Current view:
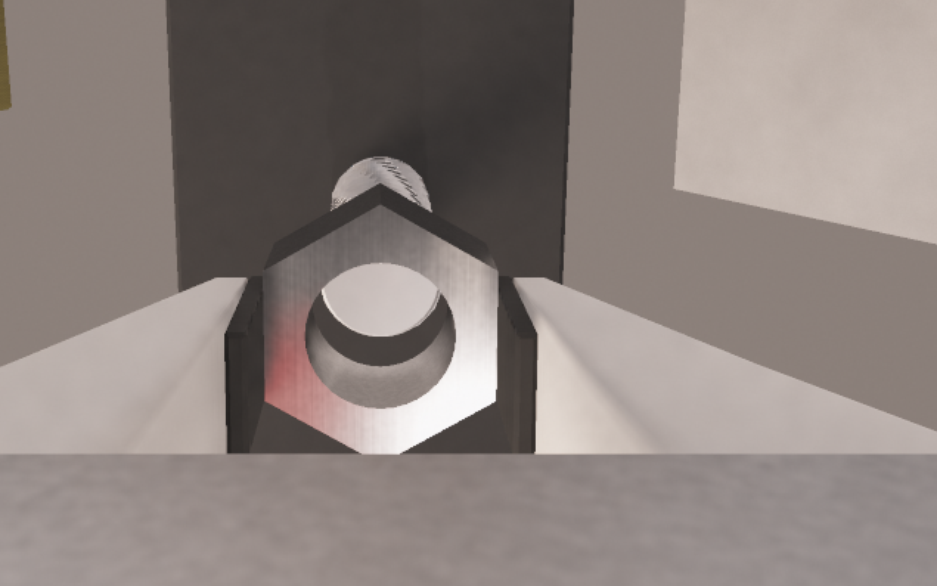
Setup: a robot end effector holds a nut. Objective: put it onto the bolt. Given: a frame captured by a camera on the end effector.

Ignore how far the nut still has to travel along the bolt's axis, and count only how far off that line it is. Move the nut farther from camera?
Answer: No
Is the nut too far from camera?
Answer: Yes
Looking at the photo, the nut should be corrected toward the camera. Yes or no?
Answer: Yes
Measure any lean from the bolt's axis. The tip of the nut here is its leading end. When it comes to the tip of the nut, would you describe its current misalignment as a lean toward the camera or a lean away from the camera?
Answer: Away
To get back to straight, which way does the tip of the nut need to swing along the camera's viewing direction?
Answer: Toward the camera
